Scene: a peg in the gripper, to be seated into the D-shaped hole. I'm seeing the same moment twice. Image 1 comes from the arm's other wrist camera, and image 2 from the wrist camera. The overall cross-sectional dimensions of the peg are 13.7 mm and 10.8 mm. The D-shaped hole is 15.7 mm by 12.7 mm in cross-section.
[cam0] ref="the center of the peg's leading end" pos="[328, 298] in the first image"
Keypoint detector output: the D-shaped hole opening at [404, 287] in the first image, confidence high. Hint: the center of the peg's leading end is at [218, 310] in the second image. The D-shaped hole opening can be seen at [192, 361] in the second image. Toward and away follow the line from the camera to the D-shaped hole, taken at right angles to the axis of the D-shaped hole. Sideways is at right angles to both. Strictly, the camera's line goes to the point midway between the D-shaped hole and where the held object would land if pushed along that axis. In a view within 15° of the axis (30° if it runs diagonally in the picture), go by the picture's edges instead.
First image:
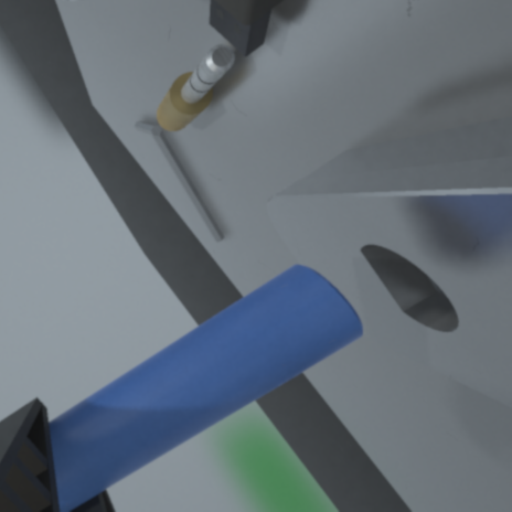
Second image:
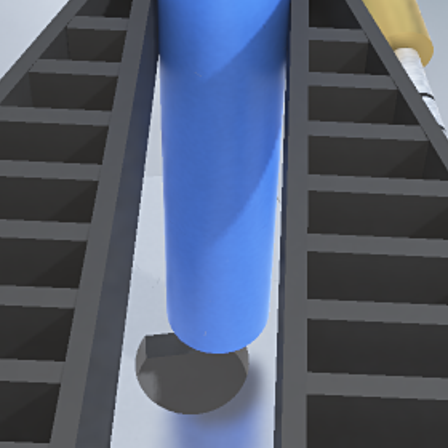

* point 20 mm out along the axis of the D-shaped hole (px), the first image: [284, 358]
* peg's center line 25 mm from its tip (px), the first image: [192, 382]
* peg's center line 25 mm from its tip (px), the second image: [220, 193]
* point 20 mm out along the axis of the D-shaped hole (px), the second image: [192, 277]
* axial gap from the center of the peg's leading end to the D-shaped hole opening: 9.0 mm
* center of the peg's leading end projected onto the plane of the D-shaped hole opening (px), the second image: [217, 346]
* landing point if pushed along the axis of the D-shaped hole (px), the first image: [381, 265]

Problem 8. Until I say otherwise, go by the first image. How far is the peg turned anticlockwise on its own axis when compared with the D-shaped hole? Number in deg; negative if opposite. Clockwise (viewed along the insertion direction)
-10

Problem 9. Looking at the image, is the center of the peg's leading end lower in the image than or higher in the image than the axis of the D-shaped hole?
higher

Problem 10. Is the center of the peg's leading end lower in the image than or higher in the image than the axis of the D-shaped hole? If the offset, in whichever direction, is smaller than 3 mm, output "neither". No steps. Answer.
higher

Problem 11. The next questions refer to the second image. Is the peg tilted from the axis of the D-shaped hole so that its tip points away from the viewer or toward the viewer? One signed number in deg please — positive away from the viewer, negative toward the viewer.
0

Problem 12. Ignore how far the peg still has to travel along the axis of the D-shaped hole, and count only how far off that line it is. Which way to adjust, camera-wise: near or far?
Near.

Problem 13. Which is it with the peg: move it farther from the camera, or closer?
Move it closer to the camera, 2.3 mm.
